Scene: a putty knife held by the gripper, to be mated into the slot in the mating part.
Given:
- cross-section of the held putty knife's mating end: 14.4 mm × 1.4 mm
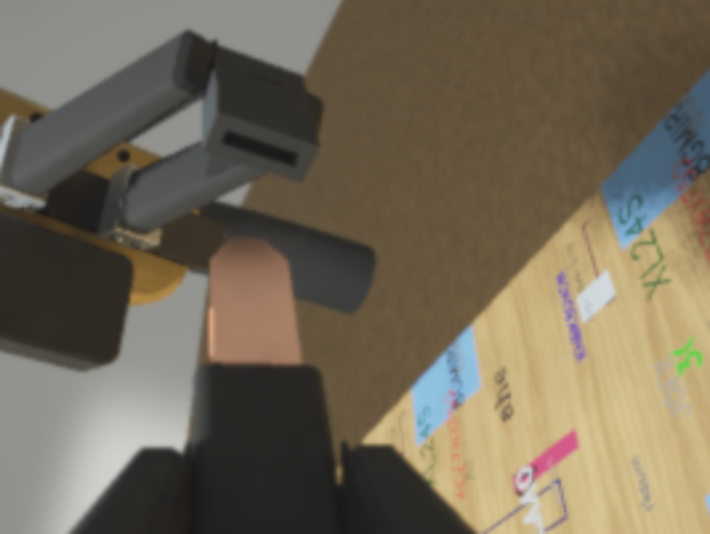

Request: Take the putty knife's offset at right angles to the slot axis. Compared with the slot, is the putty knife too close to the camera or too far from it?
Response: Too far

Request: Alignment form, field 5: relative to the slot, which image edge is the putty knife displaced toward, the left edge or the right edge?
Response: Left edge

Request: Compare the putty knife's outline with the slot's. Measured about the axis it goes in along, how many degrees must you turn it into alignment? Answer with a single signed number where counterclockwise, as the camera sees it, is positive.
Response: -17 degrees

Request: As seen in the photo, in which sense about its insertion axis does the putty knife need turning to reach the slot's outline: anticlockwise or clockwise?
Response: clockwise

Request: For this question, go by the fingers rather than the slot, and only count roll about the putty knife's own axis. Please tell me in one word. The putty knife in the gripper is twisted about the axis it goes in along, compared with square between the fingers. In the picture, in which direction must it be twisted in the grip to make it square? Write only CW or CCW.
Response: CCW

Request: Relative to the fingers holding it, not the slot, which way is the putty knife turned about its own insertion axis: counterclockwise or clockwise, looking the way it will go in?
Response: Clockwise

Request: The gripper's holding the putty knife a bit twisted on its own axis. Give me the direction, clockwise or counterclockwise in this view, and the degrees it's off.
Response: Clockwise, 5°
